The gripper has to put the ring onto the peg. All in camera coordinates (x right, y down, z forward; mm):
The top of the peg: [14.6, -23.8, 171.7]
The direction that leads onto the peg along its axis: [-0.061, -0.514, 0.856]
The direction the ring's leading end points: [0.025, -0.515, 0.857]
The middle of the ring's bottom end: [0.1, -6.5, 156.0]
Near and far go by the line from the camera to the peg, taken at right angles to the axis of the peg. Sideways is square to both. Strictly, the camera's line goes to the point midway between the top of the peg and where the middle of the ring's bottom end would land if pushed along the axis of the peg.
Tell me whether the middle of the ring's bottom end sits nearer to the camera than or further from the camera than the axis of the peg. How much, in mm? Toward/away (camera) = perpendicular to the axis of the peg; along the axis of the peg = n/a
3.0 mm further
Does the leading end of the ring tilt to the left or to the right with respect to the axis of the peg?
right
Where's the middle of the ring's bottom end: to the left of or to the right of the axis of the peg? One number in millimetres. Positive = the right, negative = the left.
-16.9
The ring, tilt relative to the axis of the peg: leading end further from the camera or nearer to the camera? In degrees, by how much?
1.1° further
